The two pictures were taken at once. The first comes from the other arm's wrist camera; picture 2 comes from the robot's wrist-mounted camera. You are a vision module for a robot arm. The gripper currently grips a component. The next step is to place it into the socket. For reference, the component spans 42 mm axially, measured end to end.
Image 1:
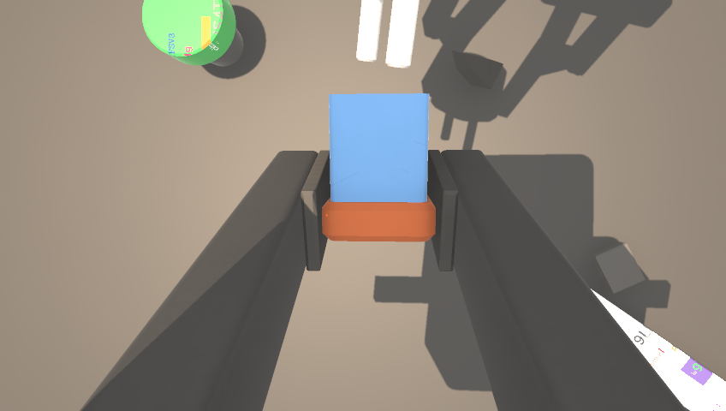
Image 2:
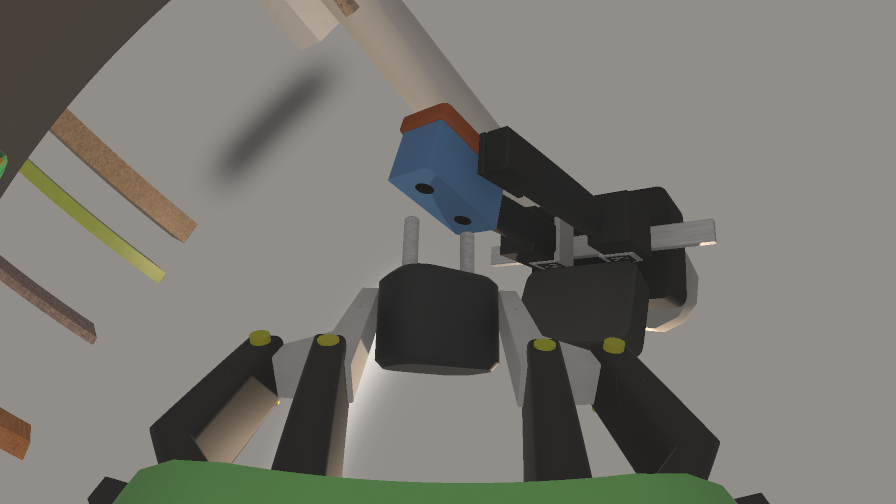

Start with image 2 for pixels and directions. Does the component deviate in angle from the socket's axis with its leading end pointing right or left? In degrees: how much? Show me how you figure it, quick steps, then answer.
Leading end at [440, 226]
30 mm back along its center line: [438, 326]
If it were straight, that would be at [416, 322]
The difference has a component of 21.7 px right
At about 3.66 px/mm, that's 21.7 / 3.66 = 5.9 mm
Its back end leans asin(5.9 / 30) = 11° that way, so its leading end points left
So: left, 11°

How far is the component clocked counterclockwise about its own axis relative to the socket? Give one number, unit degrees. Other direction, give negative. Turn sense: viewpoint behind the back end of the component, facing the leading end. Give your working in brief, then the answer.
Across its leading end, its midline runs from [405, 216] to [472, 234]
Matched to the socket, that would run from [414, 212] to [463, 238]
So it's rolled about 20° counterclockwise
So: 20

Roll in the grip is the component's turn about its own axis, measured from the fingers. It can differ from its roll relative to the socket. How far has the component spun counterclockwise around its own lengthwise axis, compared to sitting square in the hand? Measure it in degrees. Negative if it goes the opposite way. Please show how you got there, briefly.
Across its leading end, its midline runs from [405, 216] to [472, 234]
Square in the fingers, that would run from [401, 225] to [479, 227]
So it's rolled about 31° clockwise
So: -31

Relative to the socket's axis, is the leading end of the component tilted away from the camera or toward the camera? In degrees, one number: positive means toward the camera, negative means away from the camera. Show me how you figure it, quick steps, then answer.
If it were straight, the component would be seen about 64° from end-on
It's seen about 66° from end-on
Its back end leans 66 - 64 = 2° away from the camera, so its leading end points toward the camera
So: 2

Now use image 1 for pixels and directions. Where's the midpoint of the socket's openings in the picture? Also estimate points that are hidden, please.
[380, 100]

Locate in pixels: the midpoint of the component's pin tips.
[380, 63]

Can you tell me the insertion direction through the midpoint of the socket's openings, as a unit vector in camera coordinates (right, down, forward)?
[0.00, 0.99, 0.17]

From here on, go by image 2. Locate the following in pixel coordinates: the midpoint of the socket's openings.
[444, 205]

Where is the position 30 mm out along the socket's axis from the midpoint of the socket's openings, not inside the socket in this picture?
[421, 298]

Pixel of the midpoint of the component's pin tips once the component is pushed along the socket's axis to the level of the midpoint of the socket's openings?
[445, 206]

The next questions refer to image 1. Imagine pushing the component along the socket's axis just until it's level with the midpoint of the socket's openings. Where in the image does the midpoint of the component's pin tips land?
[380, 100]
